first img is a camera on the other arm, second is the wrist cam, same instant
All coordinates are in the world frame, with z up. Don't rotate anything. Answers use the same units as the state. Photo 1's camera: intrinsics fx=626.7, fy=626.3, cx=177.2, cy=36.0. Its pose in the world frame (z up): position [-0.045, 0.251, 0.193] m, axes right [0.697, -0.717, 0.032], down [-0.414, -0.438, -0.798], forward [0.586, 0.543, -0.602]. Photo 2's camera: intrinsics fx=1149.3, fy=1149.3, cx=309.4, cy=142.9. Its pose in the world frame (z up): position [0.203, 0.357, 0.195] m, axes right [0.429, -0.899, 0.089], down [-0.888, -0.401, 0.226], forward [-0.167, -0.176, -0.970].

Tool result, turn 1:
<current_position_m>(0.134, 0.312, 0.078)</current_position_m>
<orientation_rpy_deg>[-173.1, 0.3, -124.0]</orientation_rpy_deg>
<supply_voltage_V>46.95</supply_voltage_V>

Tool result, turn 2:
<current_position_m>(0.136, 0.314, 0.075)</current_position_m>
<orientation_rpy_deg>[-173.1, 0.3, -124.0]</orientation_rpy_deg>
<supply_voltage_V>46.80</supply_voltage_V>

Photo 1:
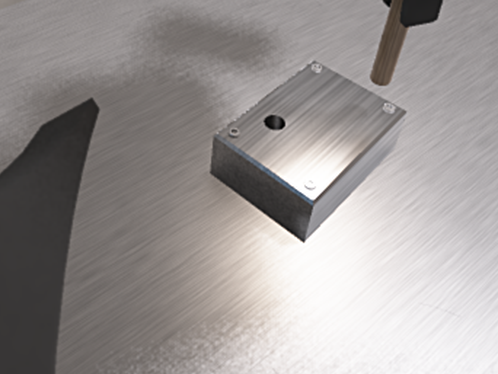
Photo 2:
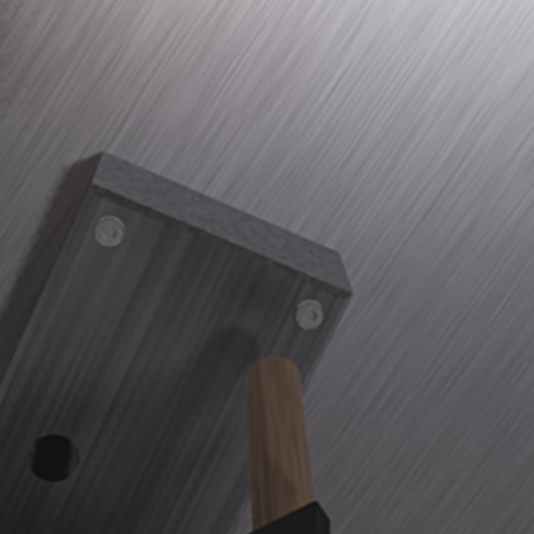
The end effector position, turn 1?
(0.134, 0.312, 0.078)
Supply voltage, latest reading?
46.80 V
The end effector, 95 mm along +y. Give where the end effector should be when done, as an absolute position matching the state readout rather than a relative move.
(0.136, 0.409, 0.075)
